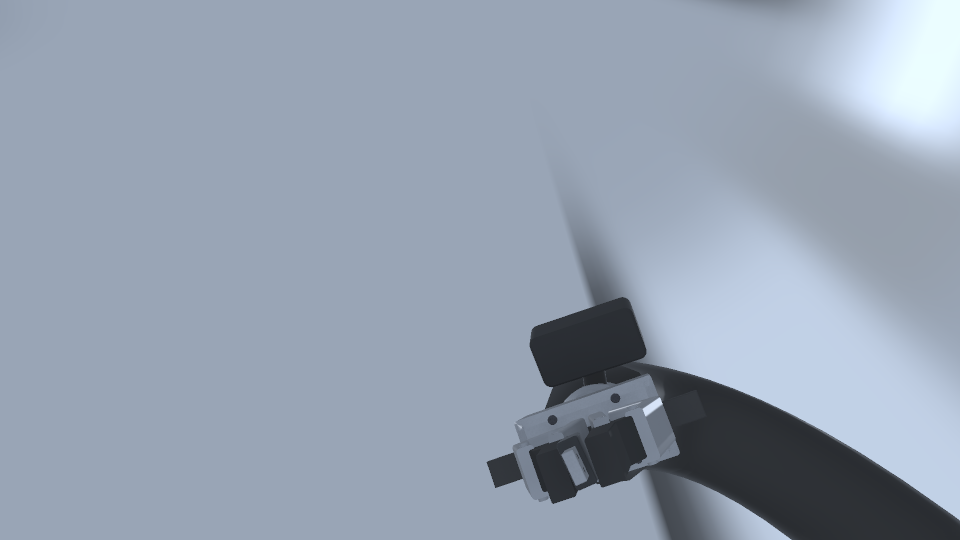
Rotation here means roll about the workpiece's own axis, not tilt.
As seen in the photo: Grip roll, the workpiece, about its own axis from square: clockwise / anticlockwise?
anticlockwise

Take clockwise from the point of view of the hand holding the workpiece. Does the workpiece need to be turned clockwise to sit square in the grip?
no

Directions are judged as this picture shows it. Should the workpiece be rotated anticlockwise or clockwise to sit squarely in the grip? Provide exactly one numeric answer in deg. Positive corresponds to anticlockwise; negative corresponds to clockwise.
-6
